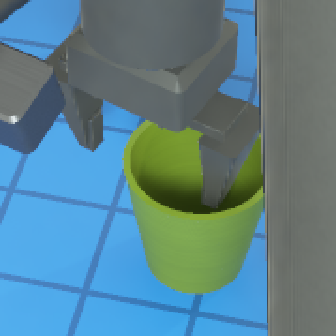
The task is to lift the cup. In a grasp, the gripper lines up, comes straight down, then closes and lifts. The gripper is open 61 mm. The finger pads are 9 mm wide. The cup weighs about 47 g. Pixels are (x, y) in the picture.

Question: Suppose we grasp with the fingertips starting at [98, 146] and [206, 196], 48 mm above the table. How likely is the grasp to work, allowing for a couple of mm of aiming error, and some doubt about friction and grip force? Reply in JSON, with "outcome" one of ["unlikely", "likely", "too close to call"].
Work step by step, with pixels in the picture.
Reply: Way in: clear.
The fingers overlap it by 22 mm from their tips.
Width at the pads: 7 mm
Once gripped, the pads press on it about 10° from head-on.
Weight: about 47 g
Center of mass: [197, 212], 32 mm horizontally from the middle of where it's gripped
The pads can hold that.
Answer: {"outcome": "likely"}
